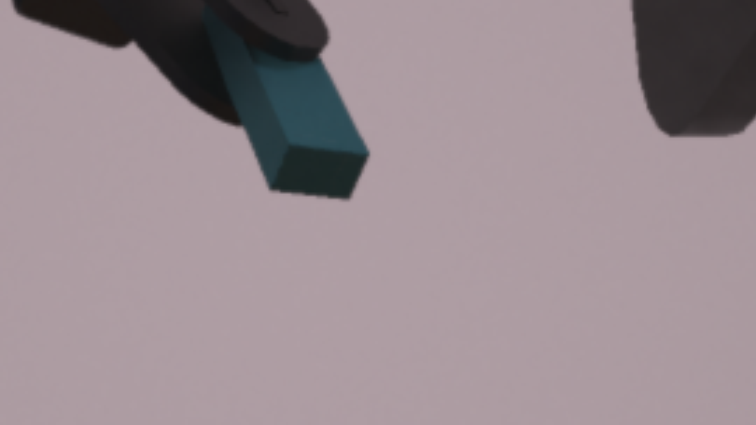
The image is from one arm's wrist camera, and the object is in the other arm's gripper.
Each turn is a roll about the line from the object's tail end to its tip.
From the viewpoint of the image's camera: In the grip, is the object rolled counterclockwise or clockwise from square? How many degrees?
Counterclockwise, 14°
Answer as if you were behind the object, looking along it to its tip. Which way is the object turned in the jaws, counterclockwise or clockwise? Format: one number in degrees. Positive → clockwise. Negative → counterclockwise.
14
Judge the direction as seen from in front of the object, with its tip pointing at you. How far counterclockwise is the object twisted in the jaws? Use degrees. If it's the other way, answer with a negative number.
14
